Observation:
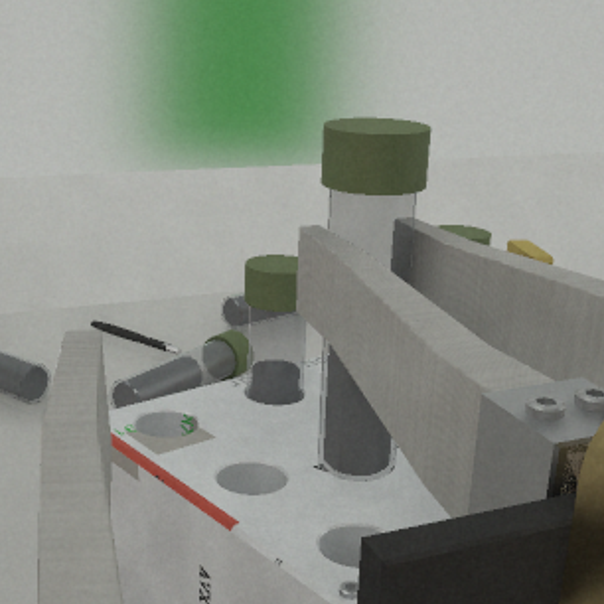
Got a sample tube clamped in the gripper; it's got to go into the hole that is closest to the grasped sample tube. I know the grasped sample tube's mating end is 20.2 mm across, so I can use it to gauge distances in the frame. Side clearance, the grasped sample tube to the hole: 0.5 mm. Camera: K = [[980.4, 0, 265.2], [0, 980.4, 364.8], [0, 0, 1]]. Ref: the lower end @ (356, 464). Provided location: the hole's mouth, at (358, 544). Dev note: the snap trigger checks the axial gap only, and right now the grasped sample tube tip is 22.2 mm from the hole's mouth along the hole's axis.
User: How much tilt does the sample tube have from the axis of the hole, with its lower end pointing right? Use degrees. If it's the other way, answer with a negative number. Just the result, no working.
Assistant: +1
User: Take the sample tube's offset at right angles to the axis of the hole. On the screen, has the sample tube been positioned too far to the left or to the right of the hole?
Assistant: It has been positioned too far to the left.
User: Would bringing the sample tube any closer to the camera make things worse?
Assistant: No
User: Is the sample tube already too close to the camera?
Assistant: No
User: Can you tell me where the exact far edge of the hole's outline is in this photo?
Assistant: (359, 524)
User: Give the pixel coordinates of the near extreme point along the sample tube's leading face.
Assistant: (354, 481)
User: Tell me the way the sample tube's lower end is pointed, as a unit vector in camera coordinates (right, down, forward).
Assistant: [-0.02, 0.92, 0.38]
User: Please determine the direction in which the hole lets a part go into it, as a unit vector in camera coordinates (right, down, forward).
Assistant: [-0.04, 0.93, 0.36]
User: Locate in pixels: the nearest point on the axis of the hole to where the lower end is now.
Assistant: (364, 469)
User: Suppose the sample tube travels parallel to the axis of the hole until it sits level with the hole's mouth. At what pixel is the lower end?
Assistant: (350, 538)
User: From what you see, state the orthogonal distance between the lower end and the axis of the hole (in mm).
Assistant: 4 mm
